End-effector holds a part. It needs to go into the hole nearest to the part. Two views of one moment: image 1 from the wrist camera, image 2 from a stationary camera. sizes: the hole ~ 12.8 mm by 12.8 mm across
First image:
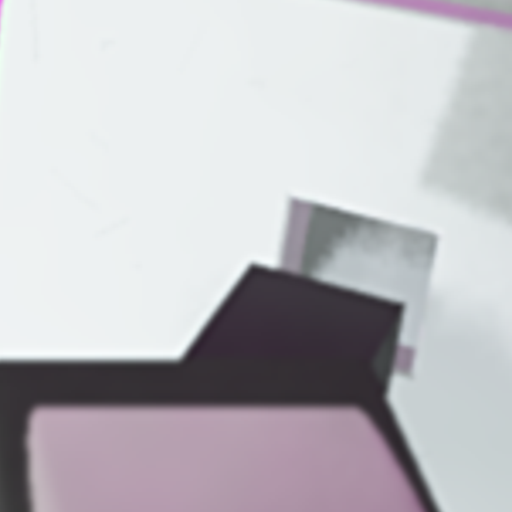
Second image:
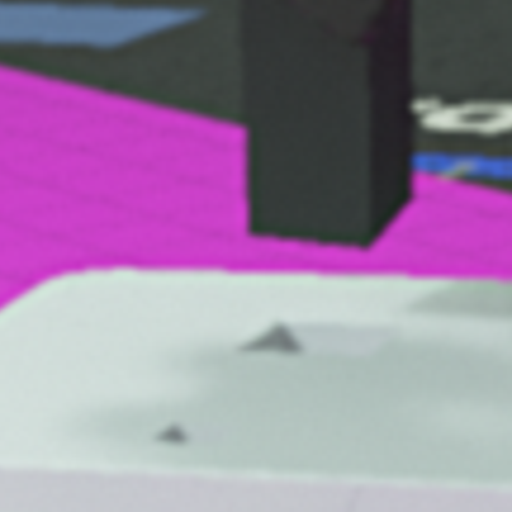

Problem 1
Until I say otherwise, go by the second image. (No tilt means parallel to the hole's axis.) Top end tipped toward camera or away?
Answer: toward
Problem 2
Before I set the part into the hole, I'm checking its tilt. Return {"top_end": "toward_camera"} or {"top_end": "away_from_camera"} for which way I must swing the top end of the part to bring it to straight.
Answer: {"top_end": "away_from_camera"}
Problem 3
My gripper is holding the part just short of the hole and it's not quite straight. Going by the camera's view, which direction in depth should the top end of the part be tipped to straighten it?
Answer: Away from the camera
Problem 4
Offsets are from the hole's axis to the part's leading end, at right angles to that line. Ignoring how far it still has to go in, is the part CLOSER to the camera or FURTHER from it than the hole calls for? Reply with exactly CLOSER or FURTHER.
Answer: CLOSER
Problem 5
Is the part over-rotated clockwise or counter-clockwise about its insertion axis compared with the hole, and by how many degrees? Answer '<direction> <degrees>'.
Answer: clockwise 2
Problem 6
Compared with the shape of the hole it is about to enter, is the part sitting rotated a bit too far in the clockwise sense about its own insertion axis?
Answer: Yes
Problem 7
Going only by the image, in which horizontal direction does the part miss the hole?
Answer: Rightward
